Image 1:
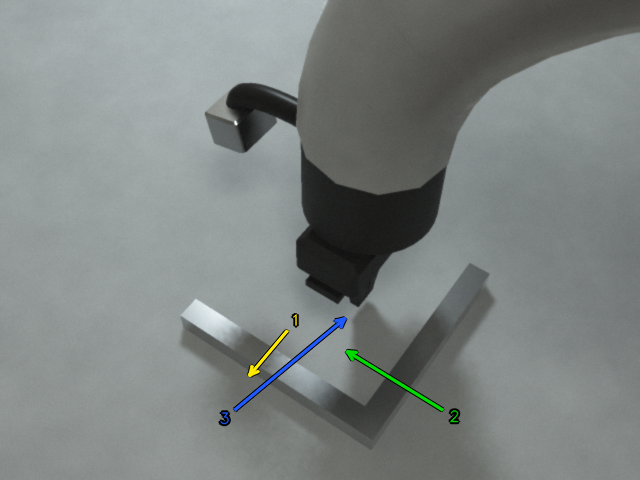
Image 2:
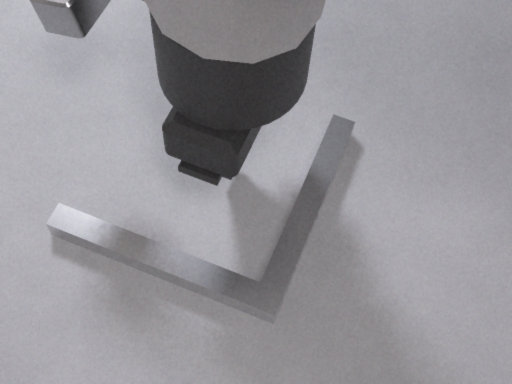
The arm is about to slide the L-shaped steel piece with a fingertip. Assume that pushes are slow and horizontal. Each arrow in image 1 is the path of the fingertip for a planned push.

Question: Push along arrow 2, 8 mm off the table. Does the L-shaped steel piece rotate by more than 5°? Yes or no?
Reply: No
